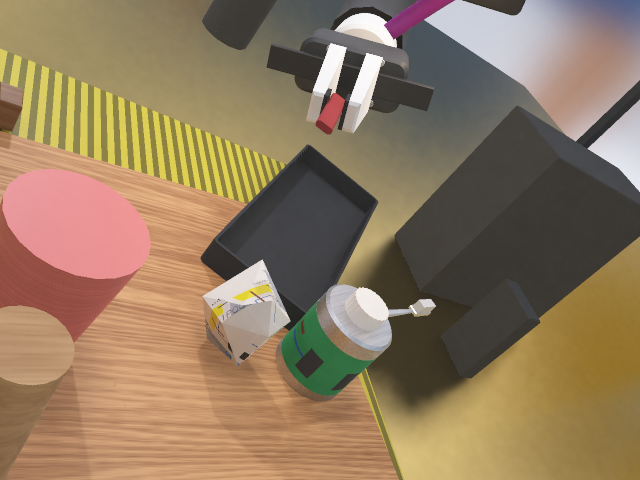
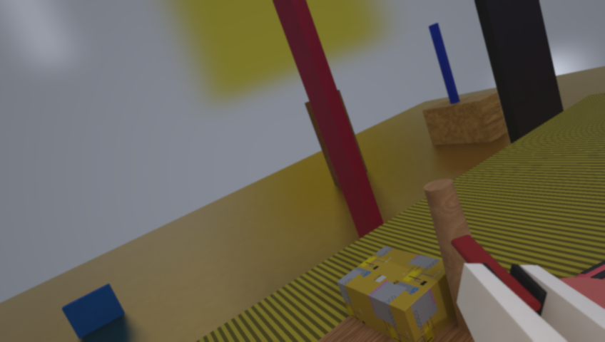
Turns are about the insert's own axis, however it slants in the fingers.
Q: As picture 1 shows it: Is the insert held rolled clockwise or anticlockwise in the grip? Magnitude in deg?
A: clockwise, 23 degrees
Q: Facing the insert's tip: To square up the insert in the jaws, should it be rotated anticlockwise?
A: yes
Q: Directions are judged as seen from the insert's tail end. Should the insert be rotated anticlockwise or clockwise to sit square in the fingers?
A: clockwise
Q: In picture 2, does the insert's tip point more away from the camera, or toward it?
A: away
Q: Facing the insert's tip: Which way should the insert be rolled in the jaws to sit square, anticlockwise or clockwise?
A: anticlockwise
